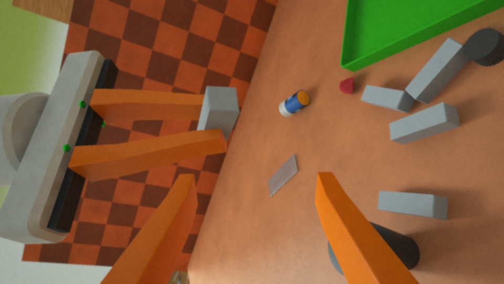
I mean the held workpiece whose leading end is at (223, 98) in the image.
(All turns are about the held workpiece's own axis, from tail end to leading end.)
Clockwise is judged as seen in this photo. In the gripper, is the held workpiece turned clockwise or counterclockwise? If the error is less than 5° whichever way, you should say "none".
Counterclockwise
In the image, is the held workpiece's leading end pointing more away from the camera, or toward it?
Toward
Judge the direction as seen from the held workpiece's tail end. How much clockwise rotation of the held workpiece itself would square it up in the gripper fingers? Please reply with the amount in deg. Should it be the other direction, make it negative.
-9
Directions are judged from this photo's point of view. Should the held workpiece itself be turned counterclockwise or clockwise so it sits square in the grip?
Clockwise
